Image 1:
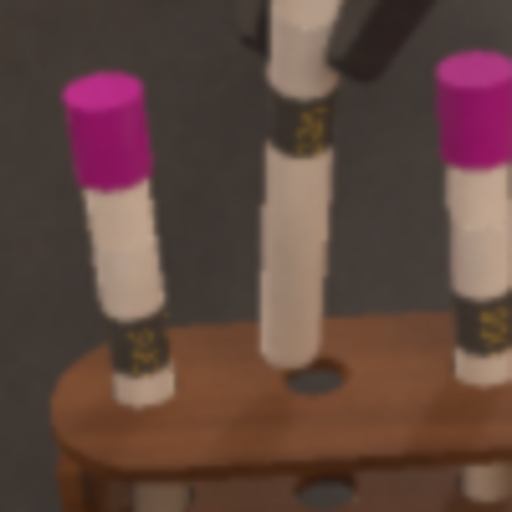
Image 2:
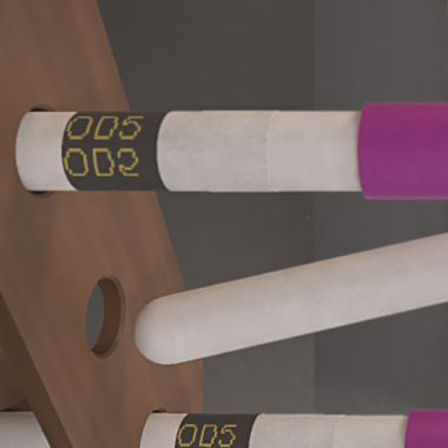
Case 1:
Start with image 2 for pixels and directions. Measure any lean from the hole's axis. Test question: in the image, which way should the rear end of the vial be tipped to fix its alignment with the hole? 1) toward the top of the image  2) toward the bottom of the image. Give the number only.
2
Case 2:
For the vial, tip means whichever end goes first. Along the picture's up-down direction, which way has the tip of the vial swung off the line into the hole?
Downward
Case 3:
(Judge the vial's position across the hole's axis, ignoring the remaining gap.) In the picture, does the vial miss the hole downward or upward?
It misses downward in the picture.
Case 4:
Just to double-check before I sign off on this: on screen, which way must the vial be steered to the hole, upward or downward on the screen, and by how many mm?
Upward, 2.6 mm
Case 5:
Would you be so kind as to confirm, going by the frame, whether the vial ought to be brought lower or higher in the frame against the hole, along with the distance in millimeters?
Higher, 2.6 mm
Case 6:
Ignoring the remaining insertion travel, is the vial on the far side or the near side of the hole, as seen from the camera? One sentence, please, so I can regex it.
It is on the far side.
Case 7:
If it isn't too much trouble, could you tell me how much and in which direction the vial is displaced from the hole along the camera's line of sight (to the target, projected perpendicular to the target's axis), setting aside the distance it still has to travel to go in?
2.6 mm away from the camera
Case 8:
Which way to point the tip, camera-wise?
Away from the camera.
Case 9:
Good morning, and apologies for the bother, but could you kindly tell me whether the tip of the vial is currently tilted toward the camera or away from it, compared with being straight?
Toward
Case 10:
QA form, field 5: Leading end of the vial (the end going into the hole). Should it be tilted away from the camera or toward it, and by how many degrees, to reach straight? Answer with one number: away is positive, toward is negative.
4°
